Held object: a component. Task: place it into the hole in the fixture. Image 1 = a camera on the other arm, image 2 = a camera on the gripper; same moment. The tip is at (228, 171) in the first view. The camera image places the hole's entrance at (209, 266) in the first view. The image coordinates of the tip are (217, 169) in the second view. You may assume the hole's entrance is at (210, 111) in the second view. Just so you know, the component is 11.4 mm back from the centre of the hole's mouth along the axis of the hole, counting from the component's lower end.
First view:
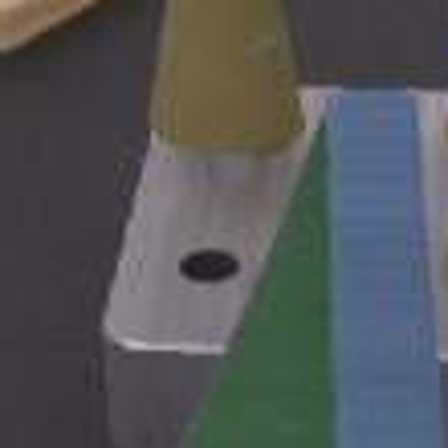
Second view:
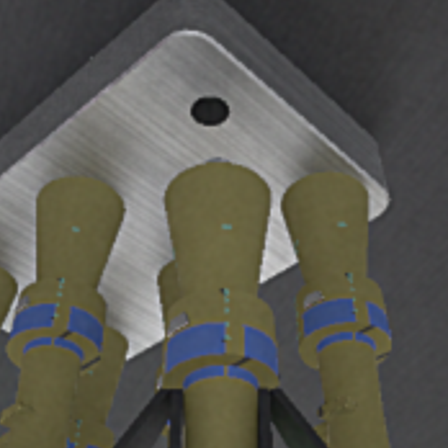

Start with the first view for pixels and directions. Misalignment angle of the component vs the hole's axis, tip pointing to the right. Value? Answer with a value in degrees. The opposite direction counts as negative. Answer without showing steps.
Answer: 0
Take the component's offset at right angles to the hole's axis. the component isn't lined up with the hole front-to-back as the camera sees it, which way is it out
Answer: back, away from the camera
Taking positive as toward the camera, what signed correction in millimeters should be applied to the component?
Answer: +4 mm
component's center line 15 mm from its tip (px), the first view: (225, 65)
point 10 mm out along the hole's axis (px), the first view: (207, 198)
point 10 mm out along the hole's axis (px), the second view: (209, 146)
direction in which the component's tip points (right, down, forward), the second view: [-0.02, -0.69, 0.73]
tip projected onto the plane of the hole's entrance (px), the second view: (217, 129)
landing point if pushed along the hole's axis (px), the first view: (230, 247)
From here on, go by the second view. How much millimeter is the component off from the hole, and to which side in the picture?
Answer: 2 mm to the right
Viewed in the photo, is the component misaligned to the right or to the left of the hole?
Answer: Right
